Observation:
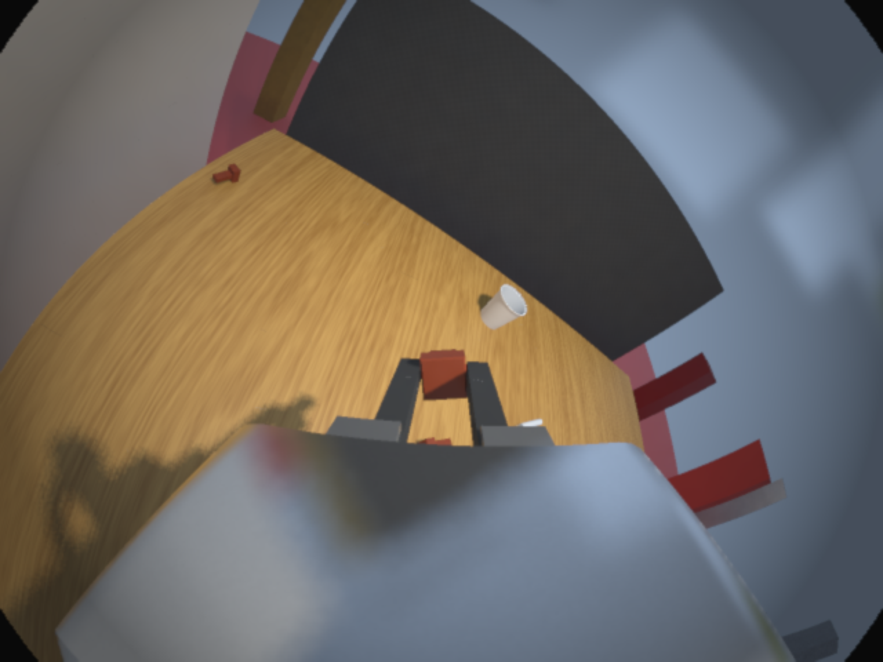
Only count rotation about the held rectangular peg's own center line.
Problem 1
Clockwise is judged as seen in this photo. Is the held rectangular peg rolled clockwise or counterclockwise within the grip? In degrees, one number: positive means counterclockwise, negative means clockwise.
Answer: 6
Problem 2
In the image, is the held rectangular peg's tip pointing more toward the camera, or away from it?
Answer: Away
